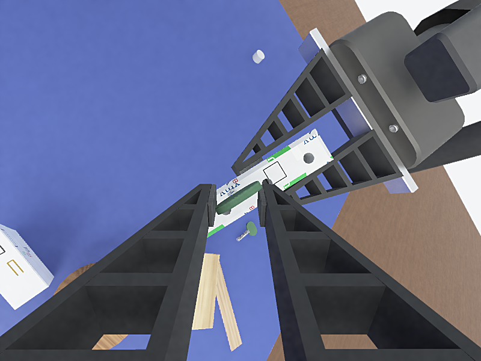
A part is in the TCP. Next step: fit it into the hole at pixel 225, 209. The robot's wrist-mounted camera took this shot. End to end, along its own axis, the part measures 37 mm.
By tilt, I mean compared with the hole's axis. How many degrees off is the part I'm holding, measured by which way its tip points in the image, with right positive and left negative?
-6°

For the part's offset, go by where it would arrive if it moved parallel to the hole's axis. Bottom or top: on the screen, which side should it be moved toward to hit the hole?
bottom

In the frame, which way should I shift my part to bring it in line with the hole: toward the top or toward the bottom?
bottom

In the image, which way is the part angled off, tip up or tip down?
Tip down

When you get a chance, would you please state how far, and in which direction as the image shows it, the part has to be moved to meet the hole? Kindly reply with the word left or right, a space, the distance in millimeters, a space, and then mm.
left 3 mm

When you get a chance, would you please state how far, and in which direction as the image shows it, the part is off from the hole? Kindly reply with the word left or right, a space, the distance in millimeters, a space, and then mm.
right 3 mm

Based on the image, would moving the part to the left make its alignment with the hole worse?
No
